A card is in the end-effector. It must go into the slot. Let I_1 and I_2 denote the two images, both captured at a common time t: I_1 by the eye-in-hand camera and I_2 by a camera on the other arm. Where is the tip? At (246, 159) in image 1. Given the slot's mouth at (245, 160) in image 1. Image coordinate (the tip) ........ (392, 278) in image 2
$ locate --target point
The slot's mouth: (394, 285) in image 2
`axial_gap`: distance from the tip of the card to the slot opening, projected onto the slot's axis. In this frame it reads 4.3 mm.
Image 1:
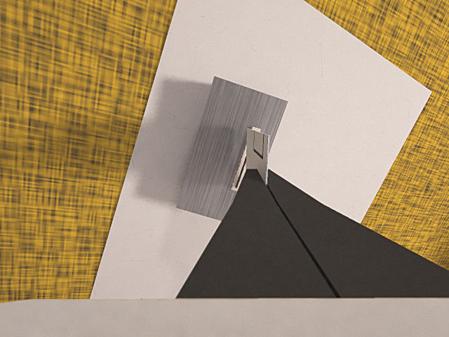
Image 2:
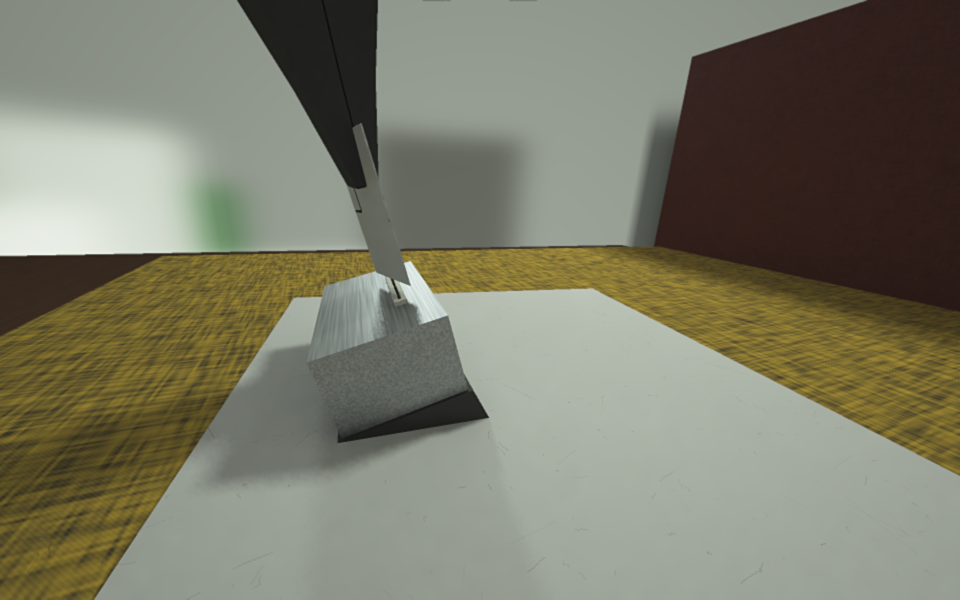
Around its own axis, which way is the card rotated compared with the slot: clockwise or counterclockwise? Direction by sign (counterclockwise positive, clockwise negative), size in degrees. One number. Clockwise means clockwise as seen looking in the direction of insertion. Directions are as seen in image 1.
17
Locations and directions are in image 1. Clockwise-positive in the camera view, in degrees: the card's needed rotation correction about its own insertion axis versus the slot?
17°
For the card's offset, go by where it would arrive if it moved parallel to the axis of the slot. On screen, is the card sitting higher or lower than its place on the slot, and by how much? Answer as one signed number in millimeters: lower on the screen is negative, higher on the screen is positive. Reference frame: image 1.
+1.8 mm
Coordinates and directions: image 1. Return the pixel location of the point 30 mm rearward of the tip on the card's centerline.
(251, 166)
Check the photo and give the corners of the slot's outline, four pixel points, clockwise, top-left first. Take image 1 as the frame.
(254, 131), (256, 132), (237, 187), (235, 187)
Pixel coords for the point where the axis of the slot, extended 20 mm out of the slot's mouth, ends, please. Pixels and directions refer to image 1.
(248, 164)
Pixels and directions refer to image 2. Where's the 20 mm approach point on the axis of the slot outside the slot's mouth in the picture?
(384, 255)
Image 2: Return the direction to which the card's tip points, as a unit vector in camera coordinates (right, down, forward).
[0.21, 0.90, 0.38]
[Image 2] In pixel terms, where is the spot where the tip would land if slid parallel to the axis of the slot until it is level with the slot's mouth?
(394, 284)
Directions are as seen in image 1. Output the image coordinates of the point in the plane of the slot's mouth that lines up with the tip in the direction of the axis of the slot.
(246, 158)
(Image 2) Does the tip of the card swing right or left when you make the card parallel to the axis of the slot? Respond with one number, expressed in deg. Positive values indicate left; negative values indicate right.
0
